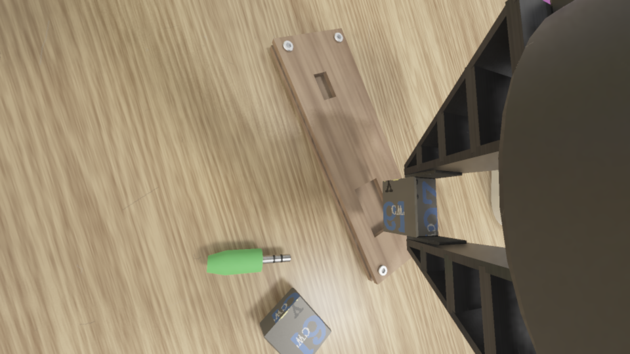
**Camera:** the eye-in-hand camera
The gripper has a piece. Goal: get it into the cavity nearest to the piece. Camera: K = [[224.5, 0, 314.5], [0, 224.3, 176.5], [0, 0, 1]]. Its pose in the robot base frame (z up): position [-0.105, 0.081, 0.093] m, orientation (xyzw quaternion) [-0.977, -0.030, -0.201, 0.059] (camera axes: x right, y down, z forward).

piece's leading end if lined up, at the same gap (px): (395, 207)
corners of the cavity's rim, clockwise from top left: (354, 189), (376, 177), (395, 223), (374, 237)

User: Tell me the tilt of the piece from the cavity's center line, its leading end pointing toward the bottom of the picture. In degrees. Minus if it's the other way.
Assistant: 0

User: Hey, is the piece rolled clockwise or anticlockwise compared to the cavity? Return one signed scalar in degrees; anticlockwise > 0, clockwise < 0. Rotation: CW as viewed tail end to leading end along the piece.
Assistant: -27
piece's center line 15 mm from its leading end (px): (415, 206)
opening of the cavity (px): (375, 207)
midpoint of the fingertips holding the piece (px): (418, 206)

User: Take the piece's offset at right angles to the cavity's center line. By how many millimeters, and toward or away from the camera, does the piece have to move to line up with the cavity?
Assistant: 2.0 mm away from the camera.
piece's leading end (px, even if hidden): (391, 206)

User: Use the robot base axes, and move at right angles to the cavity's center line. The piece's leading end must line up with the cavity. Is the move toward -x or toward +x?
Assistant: +x

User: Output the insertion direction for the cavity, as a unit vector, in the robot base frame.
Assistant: [0.00, 0.00, -1.00]
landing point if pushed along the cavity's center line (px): (372, 205)

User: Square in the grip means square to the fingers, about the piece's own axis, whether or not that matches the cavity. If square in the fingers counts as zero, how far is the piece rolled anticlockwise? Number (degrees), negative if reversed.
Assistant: 0

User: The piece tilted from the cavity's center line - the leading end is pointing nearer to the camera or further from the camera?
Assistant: further

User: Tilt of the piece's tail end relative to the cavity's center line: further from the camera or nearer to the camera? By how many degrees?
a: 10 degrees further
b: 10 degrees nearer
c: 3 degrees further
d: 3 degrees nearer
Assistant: d
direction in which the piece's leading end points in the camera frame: [-0.34, 0.11, 0.93]

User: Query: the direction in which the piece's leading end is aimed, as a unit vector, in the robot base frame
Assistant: [0.06, 0.00, -1.00]
